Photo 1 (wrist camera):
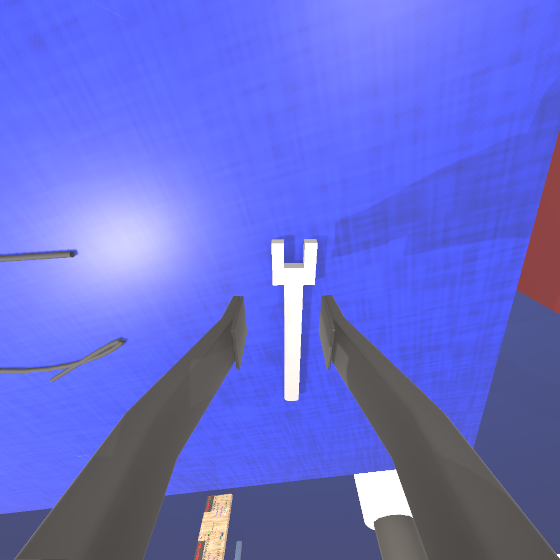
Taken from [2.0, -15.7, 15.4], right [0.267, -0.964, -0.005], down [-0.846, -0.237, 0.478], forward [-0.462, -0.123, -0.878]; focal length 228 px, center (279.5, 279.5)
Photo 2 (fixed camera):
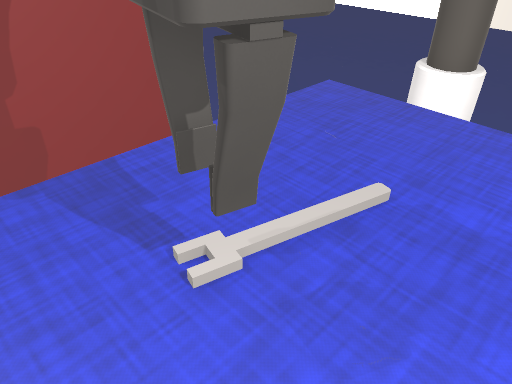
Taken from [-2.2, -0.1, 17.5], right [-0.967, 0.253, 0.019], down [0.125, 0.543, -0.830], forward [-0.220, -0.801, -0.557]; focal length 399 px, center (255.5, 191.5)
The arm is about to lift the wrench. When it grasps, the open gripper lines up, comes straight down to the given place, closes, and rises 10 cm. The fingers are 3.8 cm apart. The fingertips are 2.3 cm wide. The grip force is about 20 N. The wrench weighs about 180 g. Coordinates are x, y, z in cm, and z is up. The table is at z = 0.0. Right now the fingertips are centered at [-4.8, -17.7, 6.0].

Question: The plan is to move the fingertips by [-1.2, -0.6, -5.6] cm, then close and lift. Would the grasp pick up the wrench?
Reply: No.
